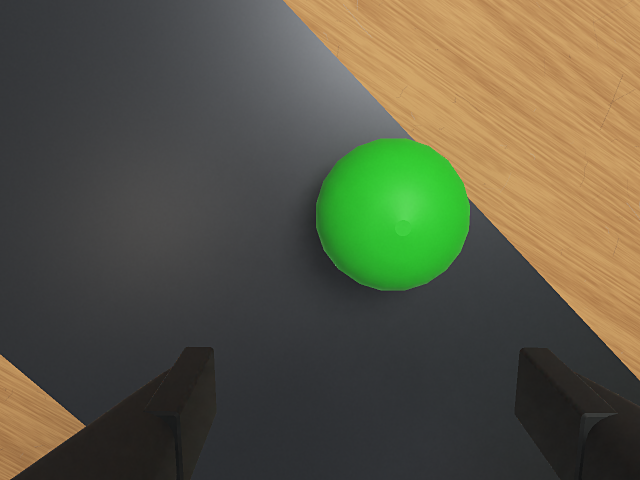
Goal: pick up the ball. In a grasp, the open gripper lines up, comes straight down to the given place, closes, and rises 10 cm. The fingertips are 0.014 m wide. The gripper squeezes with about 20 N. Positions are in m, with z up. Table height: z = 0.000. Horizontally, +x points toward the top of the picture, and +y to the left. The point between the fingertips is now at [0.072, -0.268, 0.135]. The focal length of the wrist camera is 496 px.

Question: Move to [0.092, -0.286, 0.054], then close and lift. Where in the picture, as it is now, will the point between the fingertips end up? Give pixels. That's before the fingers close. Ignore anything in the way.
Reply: [393, 234]

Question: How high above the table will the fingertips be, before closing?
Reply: 0.054 m

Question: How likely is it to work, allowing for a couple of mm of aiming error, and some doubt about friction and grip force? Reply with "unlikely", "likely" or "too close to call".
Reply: unlikely
